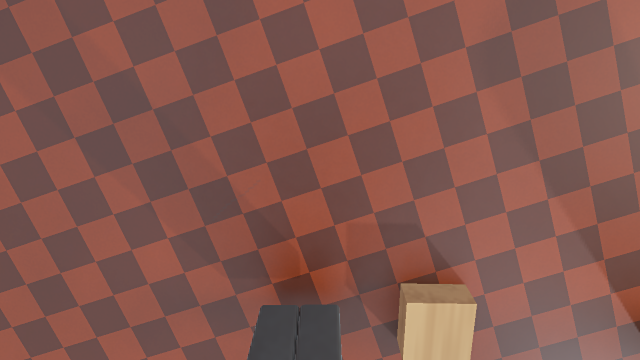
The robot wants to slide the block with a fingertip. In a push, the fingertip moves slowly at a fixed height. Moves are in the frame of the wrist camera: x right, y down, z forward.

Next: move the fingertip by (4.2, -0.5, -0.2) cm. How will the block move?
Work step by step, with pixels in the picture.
The push goes from (300, 317) to (429, 305).
In the picture, it goes mostly right.
The center of mass is at (434, 322). Projected to the push's height, it's at (435, 326).
The push's line passes above the center of mass.
Pushing right, above the center of mass, turns it clockwise.
Answer: It slides, and turns clockwise by about 45° (seen from above).

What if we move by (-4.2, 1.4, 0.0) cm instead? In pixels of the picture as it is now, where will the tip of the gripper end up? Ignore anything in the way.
(172, 359)

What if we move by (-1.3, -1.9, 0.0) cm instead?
(261, 258)

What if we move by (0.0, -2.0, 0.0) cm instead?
(300, 257)

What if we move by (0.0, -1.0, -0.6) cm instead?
(299, 293)
